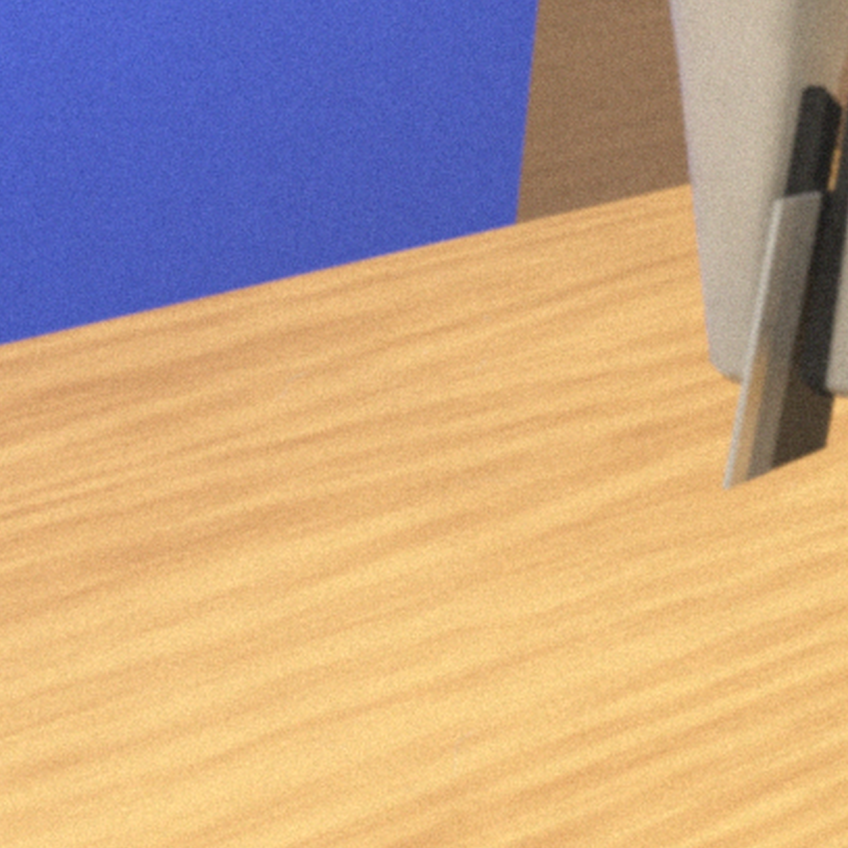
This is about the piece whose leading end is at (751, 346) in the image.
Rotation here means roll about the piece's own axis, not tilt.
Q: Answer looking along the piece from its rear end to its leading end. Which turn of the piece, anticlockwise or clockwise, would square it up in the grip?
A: Clockwise
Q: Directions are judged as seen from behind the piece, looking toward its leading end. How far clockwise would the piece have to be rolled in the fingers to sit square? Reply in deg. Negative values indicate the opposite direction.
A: 5
